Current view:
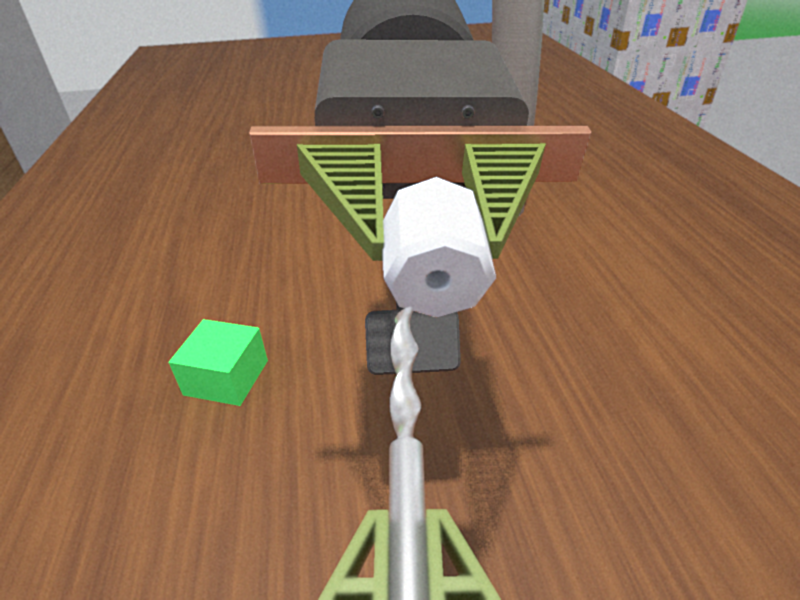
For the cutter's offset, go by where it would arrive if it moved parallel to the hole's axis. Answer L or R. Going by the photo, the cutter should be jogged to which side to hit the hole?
R
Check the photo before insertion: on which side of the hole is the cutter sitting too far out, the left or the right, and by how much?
The left, 10.4 mm
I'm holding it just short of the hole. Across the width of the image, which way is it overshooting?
To the left.
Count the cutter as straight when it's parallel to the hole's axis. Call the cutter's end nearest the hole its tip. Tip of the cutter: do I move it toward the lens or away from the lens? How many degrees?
Toward the lens, 3°
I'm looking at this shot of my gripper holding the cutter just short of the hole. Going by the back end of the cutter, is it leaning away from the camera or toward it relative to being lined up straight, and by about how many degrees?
Toward the camera, 3°
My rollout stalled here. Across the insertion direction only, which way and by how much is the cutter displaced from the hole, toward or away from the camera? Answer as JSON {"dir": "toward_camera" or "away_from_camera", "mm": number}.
{"dir": "away_from_camera", "mm": 1.6}
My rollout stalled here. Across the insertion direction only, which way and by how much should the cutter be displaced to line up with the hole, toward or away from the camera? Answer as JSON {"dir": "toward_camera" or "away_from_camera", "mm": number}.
{"dir": "toward_camera", "mm": 1.6}
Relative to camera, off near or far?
Far
